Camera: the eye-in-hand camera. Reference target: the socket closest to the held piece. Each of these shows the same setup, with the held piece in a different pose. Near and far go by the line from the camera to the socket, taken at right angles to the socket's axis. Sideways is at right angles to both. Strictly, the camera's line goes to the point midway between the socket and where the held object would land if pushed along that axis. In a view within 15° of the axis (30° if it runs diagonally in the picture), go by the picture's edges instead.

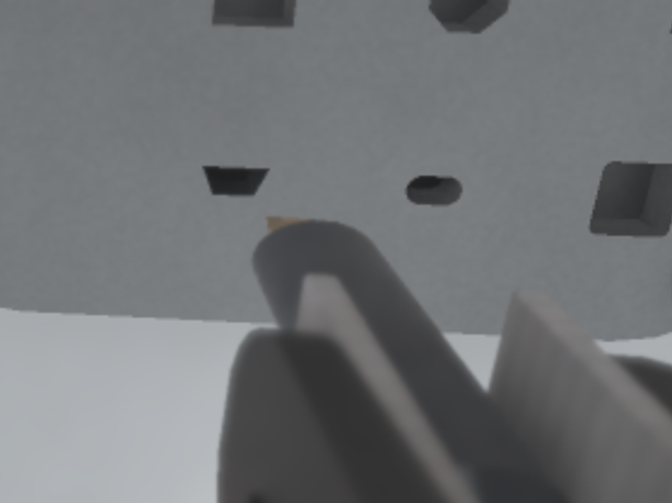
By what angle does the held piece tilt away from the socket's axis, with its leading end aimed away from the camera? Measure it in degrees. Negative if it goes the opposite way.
0
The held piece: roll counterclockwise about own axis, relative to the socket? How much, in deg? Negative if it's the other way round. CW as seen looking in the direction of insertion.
-2
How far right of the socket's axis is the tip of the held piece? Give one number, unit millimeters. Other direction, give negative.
2.5
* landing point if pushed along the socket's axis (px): (264, 174)
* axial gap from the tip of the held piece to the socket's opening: 11.3 mm

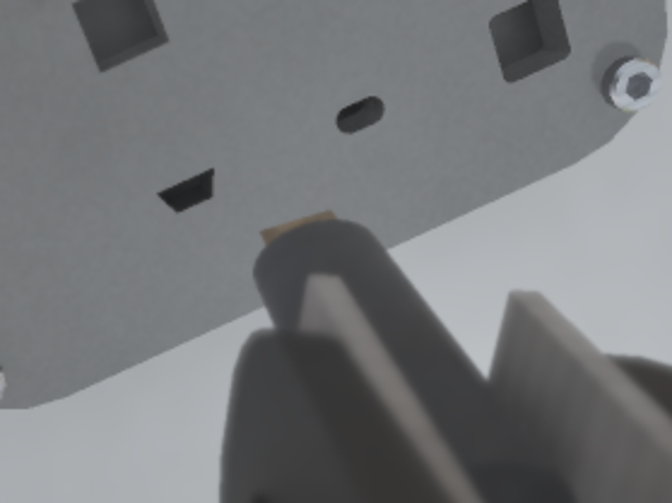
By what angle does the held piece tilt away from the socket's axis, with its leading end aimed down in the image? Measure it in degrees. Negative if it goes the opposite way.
-4
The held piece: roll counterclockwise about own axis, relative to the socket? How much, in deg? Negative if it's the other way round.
-3
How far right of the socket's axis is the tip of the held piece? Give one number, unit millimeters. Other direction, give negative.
3.3
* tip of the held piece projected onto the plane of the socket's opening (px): (227, 171)
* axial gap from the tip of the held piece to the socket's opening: 14.9 mm
